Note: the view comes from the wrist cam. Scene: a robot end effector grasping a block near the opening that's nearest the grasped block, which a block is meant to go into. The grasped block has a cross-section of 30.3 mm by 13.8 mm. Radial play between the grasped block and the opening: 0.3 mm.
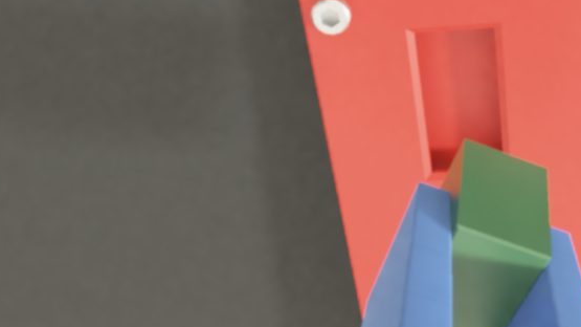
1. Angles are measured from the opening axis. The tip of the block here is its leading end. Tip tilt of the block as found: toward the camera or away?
As found, the tip is tilted 2° toward the camera.

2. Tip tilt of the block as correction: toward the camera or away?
As correction, the tip should be tilted 2° away from the camera.

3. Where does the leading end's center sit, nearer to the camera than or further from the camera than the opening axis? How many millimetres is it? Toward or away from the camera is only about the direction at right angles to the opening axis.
5 mm further

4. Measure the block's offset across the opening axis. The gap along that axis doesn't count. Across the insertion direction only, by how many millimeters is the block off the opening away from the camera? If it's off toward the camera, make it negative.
+5 mm

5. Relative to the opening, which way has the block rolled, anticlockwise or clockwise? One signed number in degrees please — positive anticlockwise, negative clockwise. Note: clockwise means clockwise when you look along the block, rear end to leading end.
-27

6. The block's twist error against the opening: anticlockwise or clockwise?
The twist error is clockwise.
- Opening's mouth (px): (460, 106)
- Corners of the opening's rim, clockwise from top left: (413, 35), (494, 29), (504, 172), (431, 175)
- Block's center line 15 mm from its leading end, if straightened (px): (466, 282)
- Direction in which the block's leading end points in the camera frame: [0.12, -0.57, 0.81]
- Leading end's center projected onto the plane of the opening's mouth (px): (472, 131)
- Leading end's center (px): (469, 220)

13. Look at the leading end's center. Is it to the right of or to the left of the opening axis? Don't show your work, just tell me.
Right

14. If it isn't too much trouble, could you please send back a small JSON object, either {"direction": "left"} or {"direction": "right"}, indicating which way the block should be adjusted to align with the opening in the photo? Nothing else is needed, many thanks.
{"direction": "left"}

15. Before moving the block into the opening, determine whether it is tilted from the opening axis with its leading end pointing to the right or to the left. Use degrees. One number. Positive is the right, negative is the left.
+1
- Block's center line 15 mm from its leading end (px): (464, 284)
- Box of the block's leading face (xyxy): [399, 136, 547, 293]
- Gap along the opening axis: 27 mm

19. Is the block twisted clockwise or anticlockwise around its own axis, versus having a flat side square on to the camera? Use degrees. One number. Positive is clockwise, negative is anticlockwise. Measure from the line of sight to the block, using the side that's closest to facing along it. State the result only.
+19
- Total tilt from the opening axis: 2°
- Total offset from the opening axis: 6 mm
